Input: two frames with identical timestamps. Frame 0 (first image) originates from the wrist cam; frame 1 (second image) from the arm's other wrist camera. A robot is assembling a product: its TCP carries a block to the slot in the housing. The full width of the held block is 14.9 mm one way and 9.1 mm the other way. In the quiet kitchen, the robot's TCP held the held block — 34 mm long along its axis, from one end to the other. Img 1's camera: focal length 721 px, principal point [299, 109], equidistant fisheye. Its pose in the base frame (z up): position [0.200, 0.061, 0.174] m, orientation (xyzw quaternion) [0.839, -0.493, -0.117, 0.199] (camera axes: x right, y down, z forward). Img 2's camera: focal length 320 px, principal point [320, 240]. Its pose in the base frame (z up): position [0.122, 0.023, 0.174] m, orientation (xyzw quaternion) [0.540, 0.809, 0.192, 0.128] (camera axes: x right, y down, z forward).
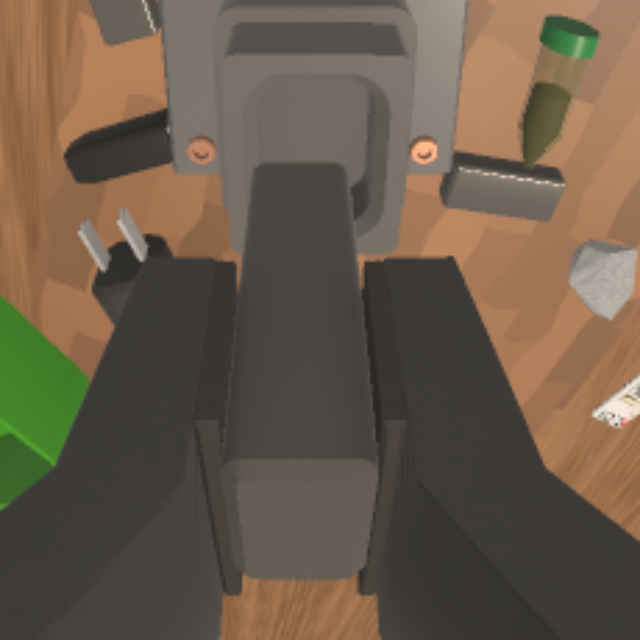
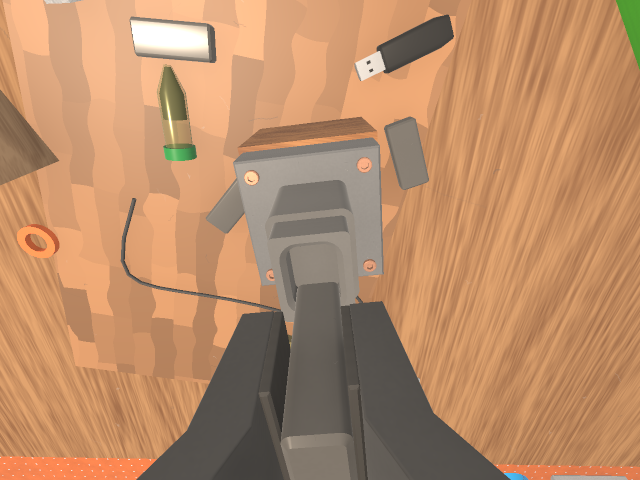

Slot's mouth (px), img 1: [316, 162]
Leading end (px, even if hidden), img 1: [300, 223]
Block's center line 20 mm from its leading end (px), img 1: [299, 374]
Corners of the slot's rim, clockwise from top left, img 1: [255, 86], [378, 86], [369, 230], [260, 230]
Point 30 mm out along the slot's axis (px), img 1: [323, 360]
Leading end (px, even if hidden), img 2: [321, 308]
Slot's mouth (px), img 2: [314, 280]
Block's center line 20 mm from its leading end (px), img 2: [321, 383]
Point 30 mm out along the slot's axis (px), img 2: [311, 376]
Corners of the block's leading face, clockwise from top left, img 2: [301, 285], [334, 282], [339, 329], [308, 331]
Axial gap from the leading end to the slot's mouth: 11.6 mm
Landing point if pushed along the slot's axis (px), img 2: [320, 279]
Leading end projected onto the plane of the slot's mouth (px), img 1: [300, 162]

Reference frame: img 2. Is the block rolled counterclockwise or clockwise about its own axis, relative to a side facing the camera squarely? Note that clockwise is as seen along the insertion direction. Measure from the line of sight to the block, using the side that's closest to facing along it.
Counterclockwise

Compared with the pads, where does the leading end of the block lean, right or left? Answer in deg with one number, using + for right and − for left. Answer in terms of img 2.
0

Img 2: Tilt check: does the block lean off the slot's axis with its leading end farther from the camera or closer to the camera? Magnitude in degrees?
0 deg

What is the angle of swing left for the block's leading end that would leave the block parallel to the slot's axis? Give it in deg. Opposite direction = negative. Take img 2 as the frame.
0

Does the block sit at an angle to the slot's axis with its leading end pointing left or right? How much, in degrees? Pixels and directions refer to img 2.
0 deg

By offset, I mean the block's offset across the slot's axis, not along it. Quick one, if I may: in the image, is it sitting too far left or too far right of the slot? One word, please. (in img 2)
right

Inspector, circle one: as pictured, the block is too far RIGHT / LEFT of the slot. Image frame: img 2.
Right
